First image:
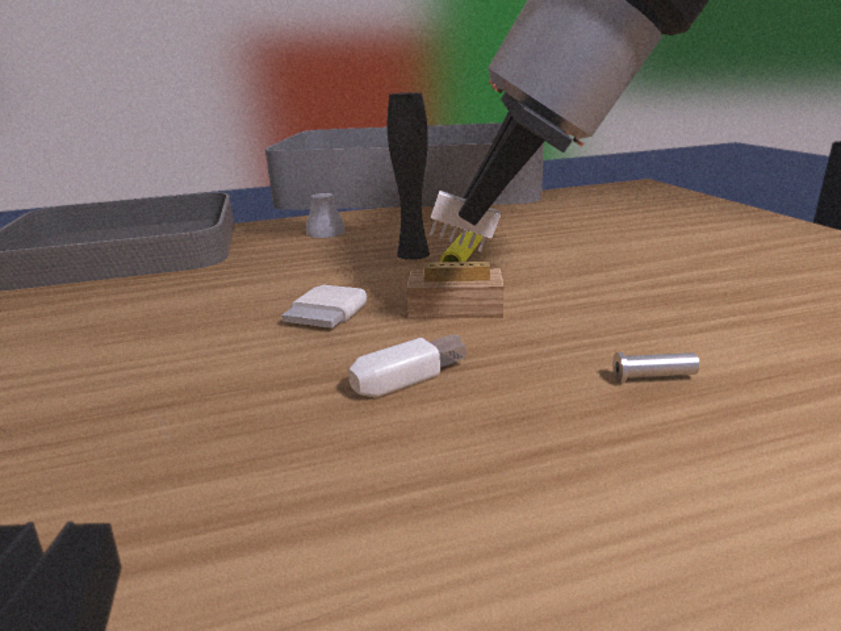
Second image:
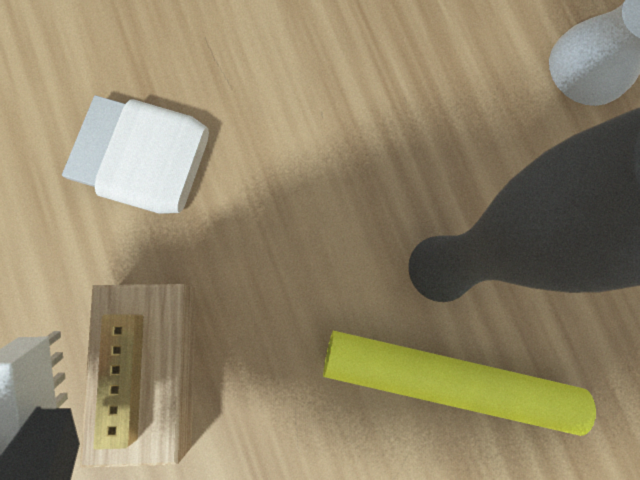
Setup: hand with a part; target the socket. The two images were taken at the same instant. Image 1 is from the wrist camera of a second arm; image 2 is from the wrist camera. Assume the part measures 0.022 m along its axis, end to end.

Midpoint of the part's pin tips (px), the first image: (455, 242)
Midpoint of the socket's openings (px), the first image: (456, 264)
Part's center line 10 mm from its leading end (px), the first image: (461, 224)
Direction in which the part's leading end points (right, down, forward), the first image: [-0.31, 0.85, 0.43]
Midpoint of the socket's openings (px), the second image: (114, 380)
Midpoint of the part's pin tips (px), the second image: (63, 385)
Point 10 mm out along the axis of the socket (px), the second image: (98, 385)
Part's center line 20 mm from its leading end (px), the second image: (9, 437)
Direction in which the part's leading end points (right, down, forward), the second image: [-0.04, -0.18, 0.98]
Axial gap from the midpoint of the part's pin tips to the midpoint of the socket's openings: 13.7 mm
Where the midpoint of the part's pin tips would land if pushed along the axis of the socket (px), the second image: (88, 378)
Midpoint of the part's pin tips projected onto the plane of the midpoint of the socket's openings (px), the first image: (455, 268)
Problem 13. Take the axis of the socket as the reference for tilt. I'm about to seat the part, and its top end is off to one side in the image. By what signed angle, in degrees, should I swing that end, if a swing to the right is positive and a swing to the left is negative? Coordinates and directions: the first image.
-20.6°
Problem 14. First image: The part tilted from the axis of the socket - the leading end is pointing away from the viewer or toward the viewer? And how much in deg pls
Away, 1.6 degrees
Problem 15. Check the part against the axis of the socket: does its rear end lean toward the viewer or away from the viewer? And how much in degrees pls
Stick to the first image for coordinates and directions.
Toward, 1.6 degrees
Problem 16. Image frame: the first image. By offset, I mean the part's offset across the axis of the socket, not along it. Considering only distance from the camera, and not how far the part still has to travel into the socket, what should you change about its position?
Move it farther from the camera
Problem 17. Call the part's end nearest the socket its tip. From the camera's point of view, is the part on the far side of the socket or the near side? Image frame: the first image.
The near side
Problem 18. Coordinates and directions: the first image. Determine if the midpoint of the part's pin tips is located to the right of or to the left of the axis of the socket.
Left
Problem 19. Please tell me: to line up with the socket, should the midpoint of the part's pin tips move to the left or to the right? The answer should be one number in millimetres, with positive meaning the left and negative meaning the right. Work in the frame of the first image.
-0.6
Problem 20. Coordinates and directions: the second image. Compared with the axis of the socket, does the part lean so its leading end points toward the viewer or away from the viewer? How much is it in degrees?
Toward, 7.0 degrees
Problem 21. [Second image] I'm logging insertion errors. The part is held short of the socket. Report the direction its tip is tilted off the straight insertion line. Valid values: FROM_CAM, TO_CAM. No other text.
TO_CAM
